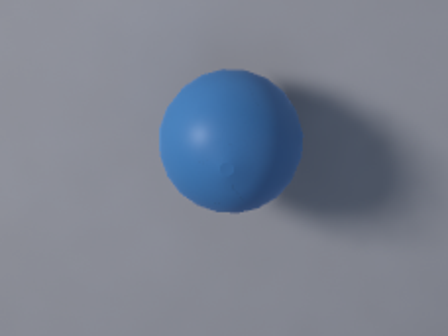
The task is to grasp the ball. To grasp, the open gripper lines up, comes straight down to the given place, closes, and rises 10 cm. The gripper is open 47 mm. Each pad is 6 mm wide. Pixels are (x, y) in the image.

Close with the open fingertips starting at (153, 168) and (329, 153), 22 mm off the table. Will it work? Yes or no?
Yes
